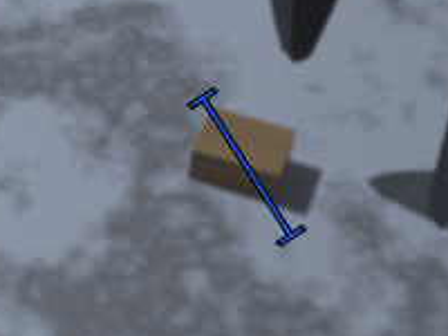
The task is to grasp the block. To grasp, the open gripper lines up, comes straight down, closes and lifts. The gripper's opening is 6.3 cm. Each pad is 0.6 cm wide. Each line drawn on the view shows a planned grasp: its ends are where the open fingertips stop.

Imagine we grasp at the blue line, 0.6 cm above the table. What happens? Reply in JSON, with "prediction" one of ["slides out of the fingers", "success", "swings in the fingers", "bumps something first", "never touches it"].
{"prediction": "success"}
